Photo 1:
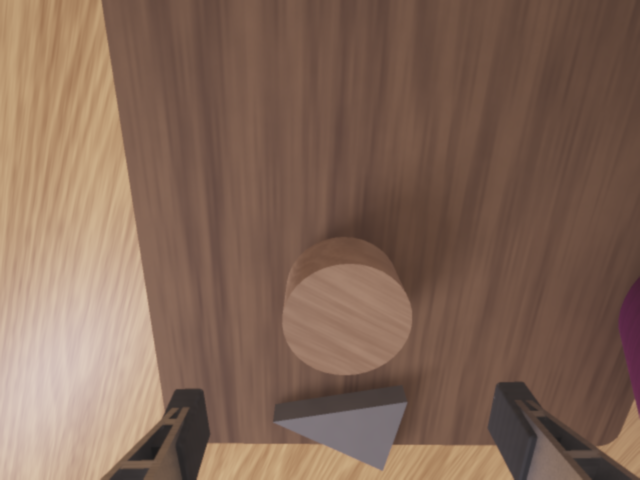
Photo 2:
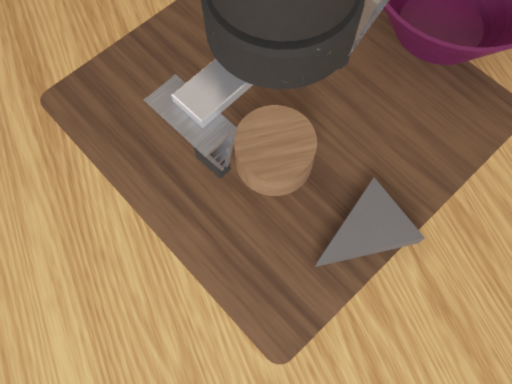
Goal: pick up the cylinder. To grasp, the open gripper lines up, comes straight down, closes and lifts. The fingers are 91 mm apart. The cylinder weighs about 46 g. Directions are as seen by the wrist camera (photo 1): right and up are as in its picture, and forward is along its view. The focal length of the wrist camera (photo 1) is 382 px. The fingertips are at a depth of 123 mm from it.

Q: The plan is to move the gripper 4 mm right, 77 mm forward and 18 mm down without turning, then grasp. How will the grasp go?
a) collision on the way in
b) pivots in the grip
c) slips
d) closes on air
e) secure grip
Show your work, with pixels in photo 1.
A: Open fingertips: (258, 379) and (432, 375)
Their height above the table: 13 mm
Way in: clear.
Between the pads: nothing. They close 9 mm to the side of it.
Answer: d

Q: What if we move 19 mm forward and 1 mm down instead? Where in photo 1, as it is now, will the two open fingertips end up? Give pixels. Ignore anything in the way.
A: (222, 392) and (468, 387)

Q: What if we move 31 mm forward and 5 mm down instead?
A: (230, 391) and (456, 386)

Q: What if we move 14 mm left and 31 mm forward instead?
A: (196, 377) and (422, 372)

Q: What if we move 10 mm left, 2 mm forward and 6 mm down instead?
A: (179, 427) and (459, 421)

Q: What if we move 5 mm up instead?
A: (207, 397) and (490, 391)

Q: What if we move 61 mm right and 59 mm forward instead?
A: (373, 356) and (563, 352)

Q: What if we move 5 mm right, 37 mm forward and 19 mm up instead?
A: (244, 327) and (462, 323)
